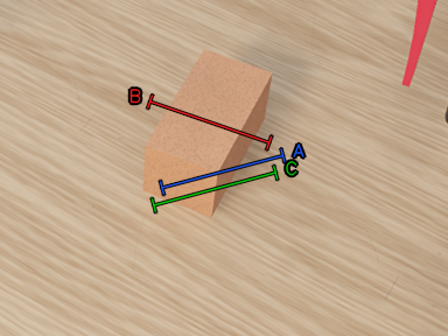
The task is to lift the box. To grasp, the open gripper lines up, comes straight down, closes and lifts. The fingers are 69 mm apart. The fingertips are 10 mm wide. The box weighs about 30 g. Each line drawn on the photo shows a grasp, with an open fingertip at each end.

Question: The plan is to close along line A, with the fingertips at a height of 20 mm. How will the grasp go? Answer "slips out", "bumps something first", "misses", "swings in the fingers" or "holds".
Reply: slips out
